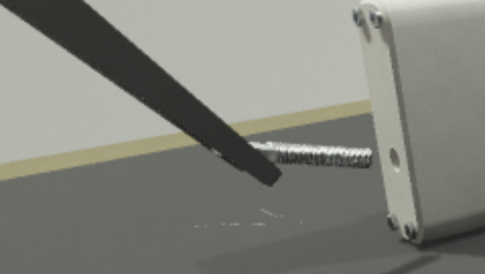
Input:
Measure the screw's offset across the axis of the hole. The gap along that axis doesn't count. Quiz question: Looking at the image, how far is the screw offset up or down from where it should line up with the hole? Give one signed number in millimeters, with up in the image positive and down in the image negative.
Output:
+2 mm
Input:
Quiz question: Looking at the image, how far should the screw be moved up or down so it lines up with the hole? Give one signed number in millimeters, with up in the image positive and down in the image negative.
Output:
-2 mm
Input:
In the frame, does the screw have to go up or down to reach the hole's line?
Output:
It has to go down in the frame.
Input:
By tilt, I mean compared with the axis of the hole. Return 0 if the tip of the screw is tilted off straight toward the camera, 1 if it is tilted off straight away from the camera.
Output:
1
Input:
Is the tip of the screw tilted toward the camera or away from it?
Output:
away
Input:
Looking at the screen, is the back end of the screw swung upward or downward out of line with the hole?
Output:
upward
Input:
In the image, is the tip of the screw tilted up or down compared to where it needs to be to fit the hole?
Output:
down
